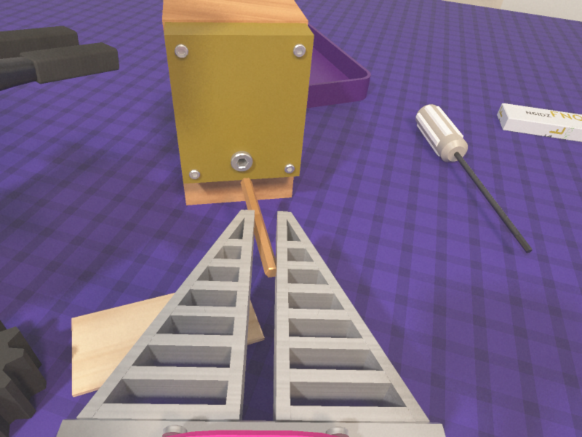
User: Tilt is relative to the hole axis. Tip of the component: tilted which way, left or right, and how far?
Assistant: 3° to the left
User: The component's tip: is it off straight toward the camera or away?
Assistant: Away, by 4°.
